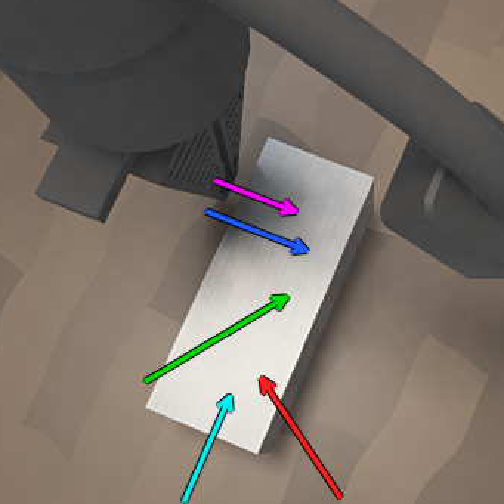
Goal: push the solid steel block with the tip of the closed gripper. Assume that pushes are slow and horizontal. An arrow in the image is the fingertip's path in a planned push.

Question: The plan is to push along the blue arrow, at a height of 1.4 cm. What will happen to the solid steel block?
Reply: It slides, and turns clockwise by about 30° (seen from above).

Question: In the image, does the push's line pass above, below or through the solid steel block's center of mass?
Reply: Above it

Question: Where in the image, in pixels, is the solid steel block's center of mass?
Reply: (269, 299)

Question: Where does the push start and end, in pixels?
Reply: From (207, 211) to (305, 250)
